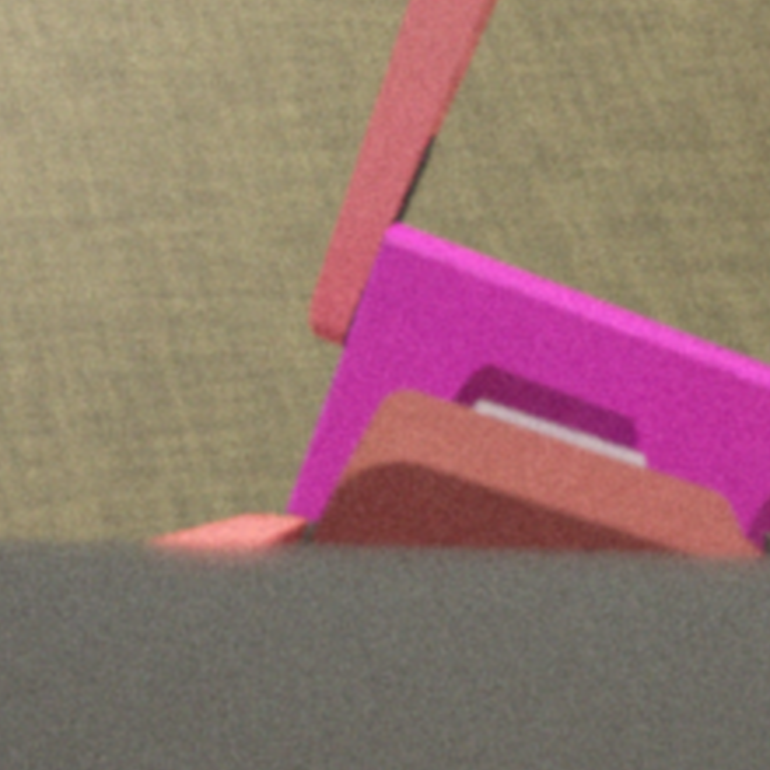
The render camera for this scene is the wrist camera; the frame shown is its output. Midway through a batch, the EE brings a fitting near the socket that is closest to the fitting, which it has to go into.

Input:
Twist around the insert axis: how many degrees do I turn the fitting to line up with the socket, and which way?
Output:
1.9°, clockwise

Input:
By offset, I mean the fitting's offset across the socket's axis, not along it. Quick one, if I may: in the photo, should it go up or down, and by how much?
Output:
Down, 1.9 mm

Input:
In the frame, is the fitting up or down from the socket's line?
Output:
It's up from the line in the frame.

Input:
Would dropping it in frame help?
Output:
Yes

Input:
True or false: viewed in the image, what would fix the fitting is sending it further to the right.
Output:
False

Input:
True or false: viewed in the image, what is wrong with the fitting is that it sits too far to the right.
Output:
True
